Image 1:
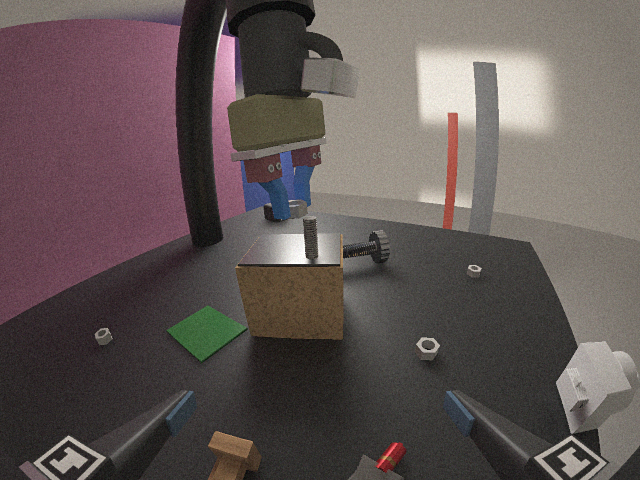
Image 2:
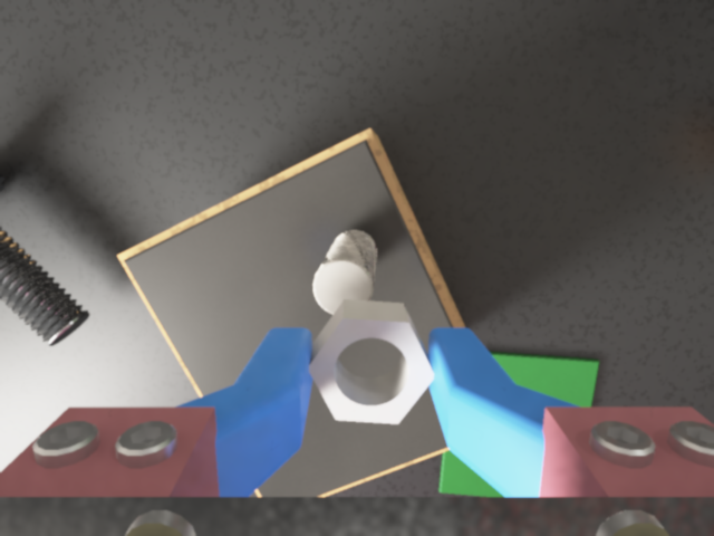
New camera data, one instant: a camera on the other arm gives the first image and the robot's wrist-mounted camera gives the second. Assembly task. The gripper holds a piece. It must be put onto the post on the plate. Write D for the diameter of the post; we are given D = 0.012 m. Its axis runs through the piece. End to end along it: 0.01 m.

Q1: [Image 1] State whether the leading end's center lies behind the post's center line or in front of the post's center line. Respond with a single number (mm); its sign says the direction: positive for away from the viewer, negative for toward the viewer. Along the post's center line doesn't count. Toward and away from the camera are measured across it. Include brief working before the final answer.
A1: Image 1: leading end at (294, 215), post at (309, 217)
Image 2: leading end at (369, 347), post at (342, 288)
Let g be the gap along the axis, d the offset away from image 1's camera, and s the offset to the right in image 1
s ≈ -12.1 mm
In image 1 it looks 3.1 mm out along the axis: 0.96 g + 0.28 d + 0.01 s = 3.1
In image 2 it looks 9.2 mm out along the axis: 0.29 g + 0.76 d - 0.58 s = 9.2
Solving: g = 2.8 mm, d = 1.8 mm
=> 1.8
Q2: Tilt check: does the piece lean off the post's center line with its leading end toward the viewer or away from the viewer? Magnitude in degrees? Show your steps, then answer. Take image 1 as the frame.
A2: If it were straight, the piece would be seen about 75° from end-on
It's seen about 72° from end-on
Its back end leans 75 - 72 = 3° toward the viewer, so its leading end points away from the viewer
=> Away, 3°
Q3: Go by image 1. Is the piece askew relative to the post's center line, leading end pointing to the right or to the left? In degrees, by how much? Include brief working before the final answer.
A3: Leading end at (294, 215)
10 mm back along its center line: (292, 203)
If it were straight, that would be at (293, 203)
The difference has a component of 0.7 px to the left
At about 1.24 px/mm, that's 0.7 / 1.24 = 0.6 mm
Its back end leans asin(0.6 / 10) = 3° that way, so its leading end points to the right
=> Right, 3°
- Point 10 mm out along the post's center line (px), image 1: (308, 205)
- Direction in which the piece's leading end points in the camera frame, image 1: [0.10, 0.91, 0.41]
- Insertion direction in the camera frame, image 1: [0.05, 0.93, 0.36]
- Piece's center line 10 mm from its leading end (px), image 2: (371, 372)
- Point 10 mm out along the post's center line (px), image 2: (337, 304)
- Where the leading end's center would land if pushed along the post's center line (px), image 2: (370, 342)
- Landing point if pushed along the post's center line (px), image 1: (294, 218)
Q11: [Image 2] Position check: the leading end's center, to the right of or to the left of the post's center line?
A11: Right
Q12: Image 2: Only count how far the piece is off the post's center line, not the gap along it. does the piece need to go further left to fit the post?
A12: yes
